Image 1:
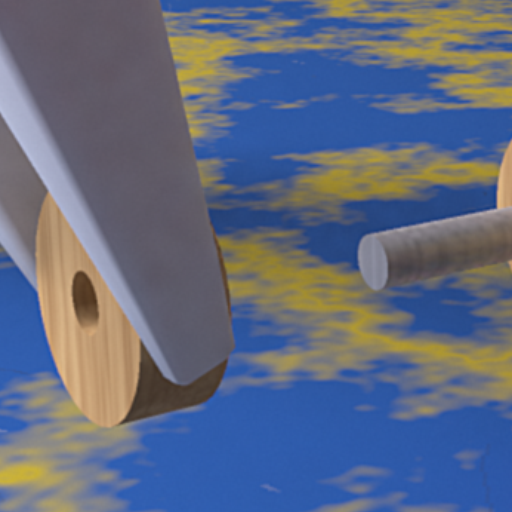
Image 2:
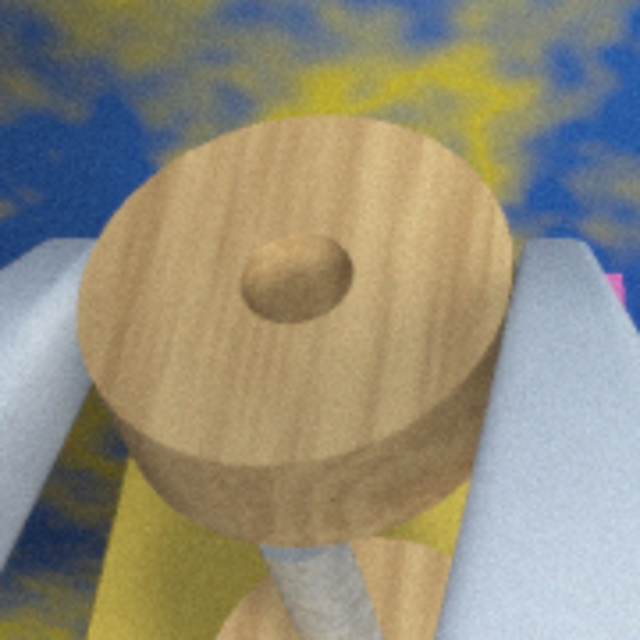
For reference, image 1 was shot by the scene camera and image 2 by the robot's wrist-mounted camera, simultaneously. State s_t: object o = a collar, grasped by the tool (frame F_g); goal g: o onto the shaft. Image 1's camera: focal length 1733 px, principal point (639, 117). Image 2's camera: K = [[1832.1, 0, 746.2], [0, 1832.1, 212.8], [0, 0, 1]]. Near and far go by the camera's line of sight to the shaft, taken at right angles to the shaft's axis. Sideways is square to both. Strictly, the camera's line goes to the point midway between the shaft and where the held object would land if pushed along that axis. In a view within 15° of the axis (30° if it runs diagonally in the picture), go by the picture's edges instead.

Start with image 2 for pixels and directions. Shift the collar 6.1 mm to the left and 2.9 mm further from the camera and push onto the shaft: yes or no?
Yes. It's already straight, so go ahead.
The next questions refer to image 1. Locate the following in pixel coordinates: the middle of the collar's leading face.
(175, 284)
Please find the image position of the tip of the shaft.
(372, 262)
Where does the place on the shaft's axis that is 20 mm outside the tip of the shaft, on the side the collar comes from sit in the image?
(229, 292)
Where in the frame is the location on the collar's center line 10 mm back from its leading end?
(96, 300)
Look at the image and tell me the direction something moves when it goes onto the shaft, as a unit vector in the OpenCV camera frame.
[0.76, -0.13, 0.63]
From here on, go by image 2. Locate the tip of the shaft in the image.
(297, 524)
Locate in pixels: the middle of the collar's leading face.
(326, 368)
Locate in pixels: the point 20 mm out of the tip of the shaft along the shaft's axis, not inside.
(246, 395)
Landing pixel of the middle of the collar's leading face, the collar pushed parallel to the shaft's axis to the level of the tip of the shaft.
(378, 525)
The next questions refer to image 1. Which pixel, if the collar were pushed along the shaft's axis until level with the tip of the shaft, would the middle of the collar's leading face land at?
(345, 250)
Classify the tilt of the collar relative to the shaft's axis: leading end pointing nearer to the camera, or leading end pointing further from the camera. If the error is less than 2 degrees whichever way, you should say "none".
none
